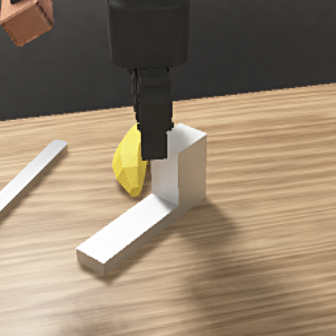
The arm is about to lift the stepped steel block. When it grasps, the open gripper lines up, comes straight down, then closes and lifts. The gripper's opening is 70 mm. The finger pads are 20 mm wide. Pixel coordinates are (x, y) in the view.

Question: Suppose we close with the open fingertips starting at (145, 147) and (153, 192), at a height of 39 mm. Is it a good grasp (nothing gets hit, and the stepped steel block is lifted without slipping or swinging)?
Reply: No
